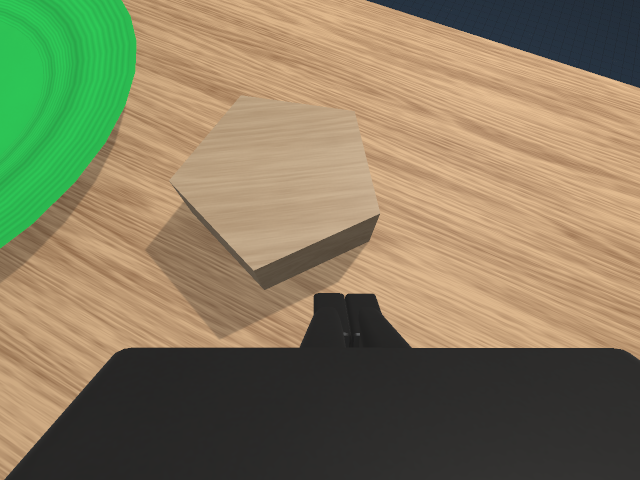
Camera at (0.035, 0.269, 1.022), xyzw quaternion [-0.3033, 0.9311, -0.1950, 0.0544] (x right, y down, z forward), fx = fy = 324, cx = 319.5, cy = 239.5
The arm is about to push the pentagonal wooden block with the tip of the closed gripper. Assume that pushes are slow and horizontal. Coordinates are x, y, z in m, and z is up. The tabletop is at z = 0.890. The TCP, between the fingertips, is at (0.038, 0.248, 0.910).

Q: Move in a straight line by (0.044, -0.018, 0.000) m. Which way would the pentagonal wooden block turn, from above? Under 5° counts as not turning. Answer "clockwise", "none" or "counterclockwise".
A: clockwise

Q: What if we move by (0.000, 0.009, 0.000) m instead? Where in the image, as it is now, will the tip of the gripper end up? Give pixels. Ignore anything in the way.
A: (328, 341)

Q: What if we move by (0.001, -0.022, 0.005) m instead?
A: (378, 264)

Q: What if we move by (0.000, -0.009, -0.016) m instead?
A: (353, 306)

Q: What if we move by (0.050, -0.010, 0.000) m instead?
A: (249, 220)
